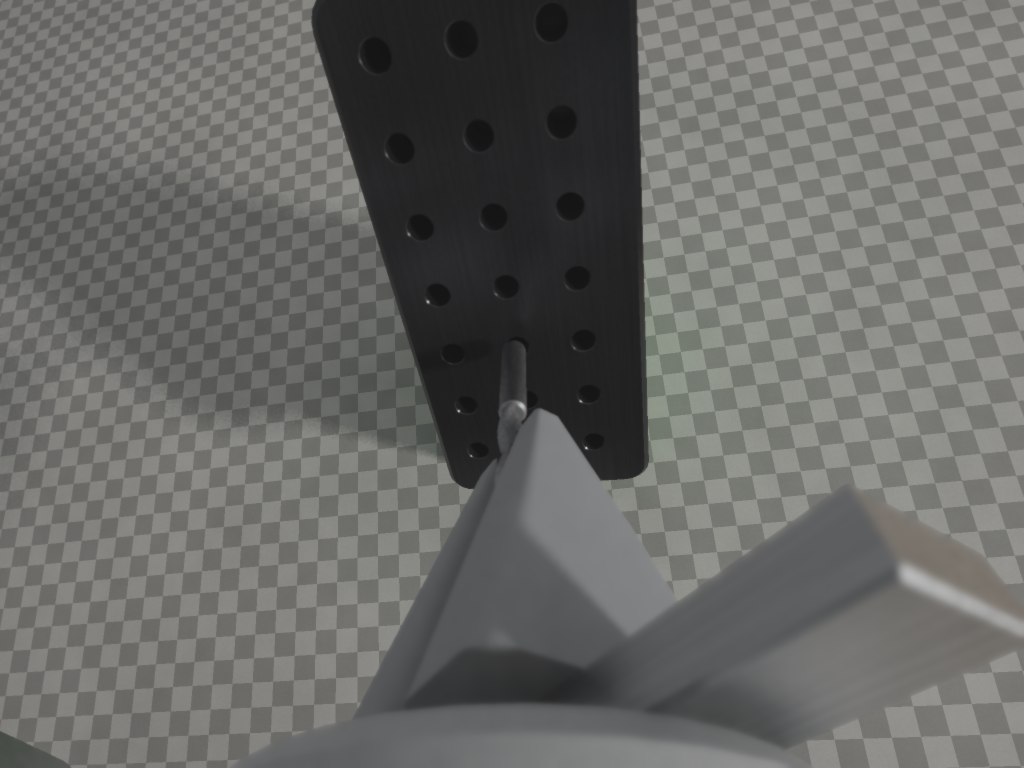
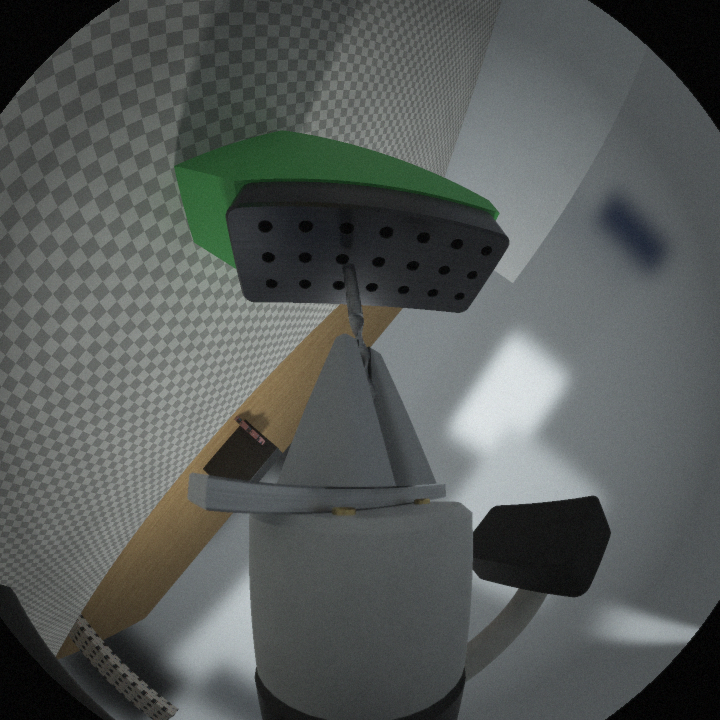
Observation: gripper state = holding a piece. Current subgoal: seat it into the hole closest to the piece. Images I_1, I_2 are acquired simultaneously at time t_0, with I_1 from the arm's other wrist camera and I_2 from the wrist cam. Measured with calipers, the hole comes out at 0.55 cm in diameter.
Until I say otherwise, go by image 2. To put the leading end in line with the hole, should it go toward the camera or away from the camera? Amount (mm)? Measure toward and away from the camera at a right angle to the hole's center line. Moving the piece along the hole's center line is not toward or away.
0.3 mm toward

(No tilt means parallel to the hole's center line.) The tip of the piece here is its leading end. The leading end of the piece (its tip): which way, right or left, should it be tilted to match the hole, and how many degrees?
Right, 3.6°

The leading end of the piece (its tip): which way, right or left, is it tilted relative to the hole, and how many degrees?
Left, 3.6°

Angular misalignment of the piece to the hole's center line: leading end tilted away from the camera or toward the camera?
Toward

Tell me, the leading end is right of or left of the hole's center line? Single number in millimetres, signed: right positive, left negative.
2.3

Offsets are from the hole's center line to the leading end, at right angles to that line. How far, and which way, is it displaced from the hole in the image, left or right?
2.3 mm right
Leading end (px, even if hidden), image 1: (513, 349)
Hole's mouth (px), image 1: (517, 347)
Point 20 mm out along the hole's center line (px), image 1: (511, 399)
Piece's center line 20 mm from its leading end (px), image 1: (512, 397)
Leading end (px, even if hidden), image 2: (348, 266)
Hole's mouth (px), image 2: (342, 259)
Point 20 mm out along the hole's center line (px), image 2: (343, 293)
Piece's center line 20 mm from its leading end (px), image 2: (354, 305)
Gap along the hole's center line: 4.7 mm
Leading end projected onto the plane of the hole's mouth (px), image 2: (347, 259)
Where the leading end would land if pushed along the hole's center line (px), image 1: (515, 339)

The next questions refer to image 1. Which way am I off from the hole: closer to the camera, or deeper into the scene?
Closer to the camera.

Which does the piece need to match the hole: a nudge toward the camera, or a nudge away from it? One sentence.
It needs a nudge away from the camera.
